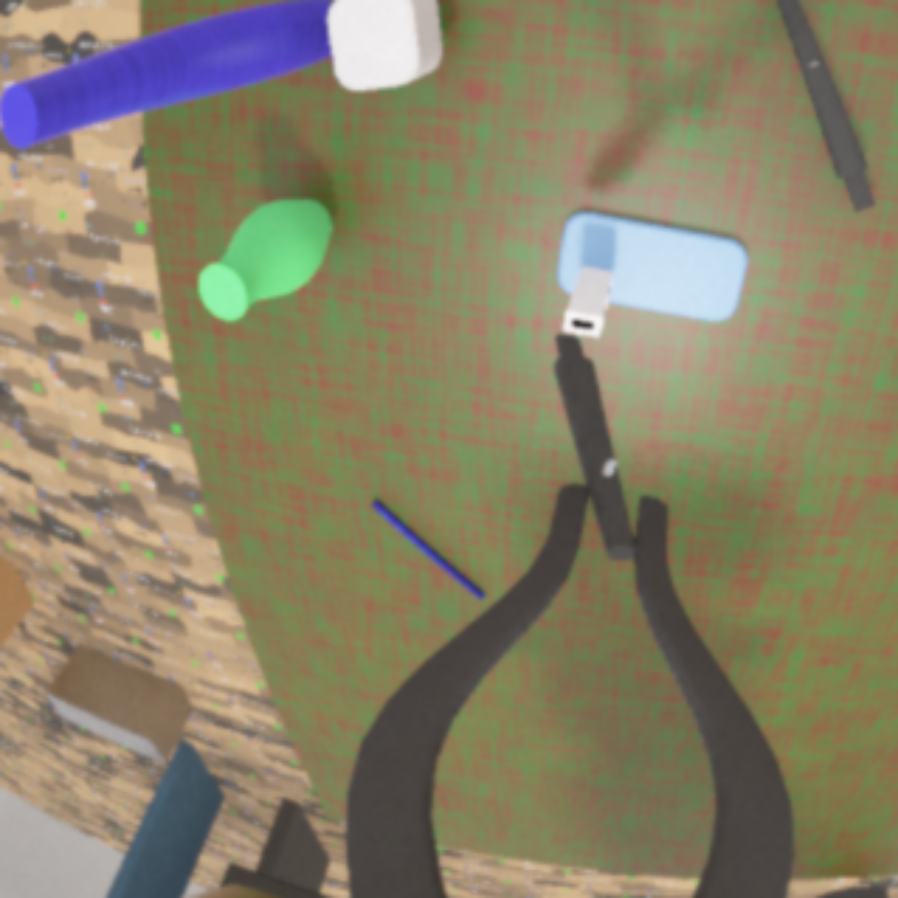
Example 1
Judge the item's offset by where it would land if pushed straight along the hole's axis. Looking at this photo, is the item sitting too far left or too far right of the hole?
It's sitting too far left.

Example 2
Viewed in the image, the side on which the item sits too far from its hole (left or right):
Left

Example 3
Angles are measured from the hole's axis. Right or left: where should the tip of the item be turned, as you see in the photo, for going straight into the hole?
right

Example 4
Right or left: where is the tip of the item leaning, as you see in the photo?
left

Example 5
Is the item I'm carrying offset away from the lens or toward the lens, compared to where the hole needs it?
It's offset toward the lens.
